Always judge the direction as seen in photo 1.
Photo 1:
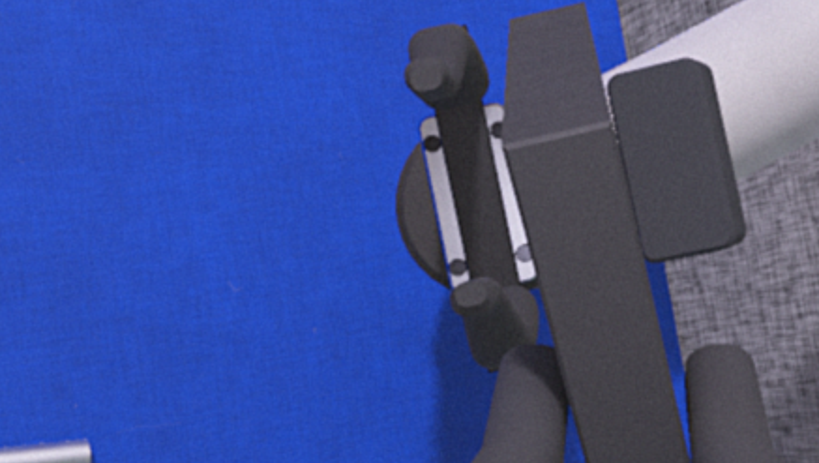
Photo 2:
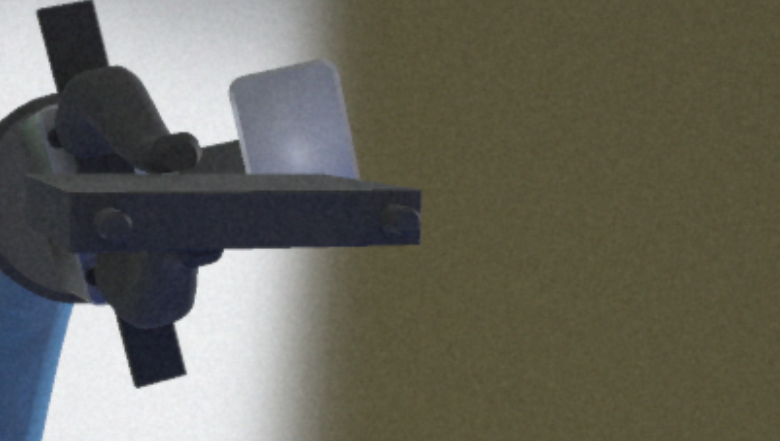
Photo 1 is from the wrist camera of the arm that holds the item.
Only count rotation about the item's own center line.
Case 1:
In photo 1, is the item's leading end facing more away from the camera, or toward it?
Away

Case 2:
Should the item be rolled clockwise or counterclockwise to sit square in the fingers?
Clockwise

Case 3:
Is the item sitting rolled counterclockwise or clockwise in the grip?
Counterclockwise
